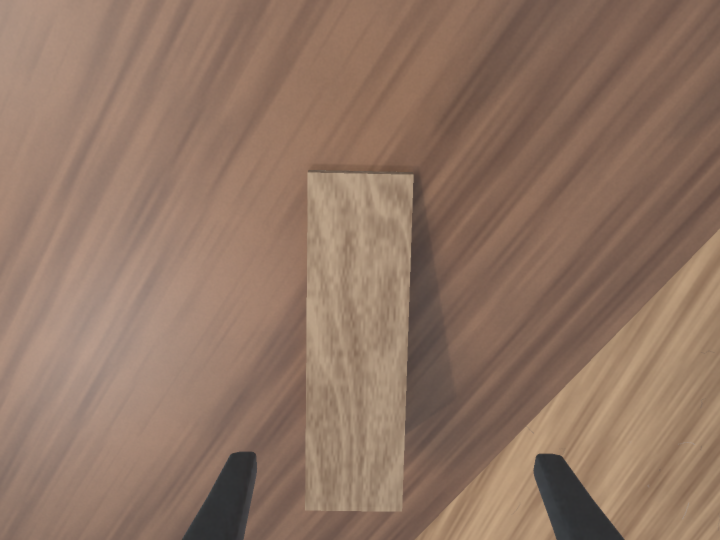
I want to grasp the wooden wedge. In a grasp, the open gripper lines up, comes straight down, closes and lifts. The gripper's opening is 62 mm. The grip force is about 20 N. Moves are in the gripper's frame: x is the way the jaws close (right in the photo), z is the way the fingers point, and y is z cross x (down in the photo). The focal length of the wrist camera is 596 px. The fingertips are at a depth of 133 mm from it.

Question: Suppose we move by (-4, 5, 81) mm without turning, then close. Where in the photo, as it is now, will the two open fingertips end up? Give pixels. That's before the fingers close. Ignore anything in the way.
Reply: (282, 306) and (459, 308)

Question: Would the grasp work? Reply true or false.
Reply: true

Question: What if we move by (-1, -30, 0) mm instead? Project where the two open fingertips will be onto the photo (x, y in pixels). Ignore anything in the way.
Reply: (240, 345) and (548, 348)

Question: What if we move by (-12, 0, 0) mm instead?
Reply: (202, 462) and (480, 464)

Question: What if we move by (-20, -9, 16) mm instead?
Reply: (183, 382) and (440, 384)

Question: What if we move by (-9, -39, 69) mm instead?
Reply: (254, 196) and (460, 199)

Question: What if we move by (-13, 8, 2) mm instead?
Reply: (204, 479) and (471, 480)

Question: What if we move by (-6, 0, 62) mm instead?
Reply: (268, 320) and (463, 322)
